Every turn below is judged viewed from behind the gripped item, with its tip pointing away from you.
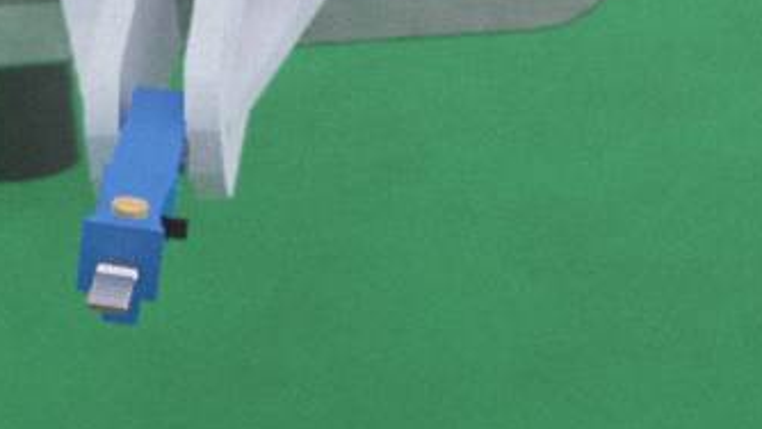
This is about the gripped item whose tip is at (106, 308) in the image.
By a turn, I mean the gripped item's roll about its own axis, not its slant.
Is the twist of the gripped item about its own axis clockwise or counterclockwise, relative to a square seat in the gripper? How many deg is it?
Counterclockwise, 11.8°
